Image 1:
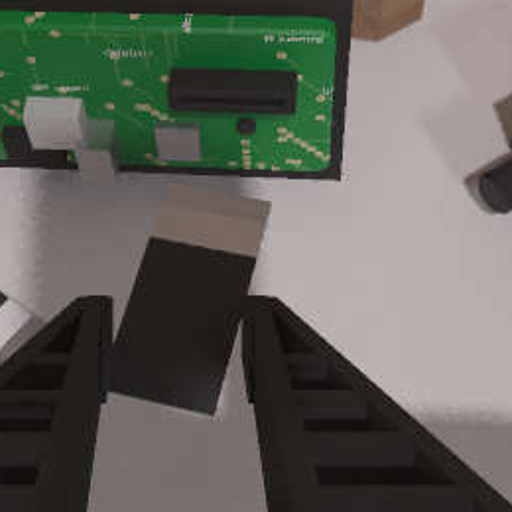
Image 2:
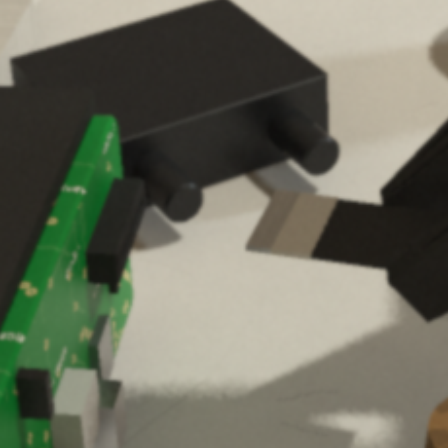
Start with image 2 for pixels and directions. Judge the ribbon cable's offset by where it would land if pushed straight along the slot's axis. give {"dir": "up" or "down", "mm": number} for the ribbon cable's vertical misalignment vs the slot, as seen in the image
{"dir": "up", "mm": 2.7}
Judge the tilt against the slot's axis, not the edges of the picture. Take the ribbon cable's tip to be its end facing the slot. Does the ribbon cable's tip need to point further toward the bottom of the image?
Yes
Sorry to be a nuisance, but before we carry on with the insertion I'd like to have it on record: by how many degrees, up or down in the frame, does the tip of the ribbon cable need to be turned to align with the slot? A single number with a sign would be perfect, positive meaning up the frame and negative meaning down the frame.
-5°
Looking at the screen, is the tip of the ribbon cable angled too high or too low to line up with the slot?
Too high
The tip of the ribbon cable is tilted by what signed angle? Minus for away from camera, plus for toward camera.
-8°
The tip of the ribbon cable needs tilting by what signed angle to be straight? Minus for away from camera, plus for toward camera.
+8°
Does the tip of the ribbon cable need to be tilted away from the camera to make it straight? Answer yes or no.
no
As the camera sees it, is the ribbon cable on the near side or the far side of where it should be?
the near side
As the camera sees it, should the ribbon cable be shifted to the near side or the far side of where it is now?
the far side
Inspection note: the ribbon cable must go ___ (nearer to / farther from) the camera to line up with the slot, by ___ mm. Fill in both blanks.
Farther from, 1.8 mm
